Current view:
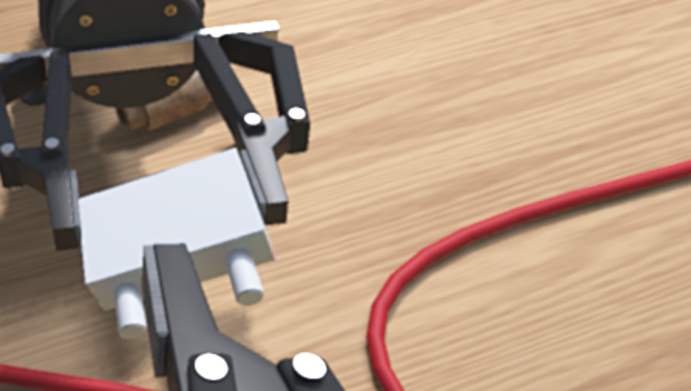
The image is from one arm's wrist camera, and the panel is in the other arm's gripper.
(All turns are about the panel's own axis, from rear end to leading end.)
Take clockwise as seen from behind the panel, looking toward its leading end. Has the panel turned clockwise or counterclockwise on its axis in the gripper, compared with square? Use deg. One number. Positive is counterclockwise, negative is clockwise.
-16.6

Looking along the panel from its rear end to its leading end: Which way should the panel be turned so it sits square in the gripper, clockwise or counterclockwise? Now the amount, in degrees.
16.6° counterclockwise

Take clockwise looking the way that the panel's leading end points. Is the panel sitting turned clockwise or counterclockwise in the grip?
Clockwise

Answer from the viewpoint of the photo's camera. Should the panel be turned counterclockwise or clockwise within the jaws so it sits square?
Clockwise
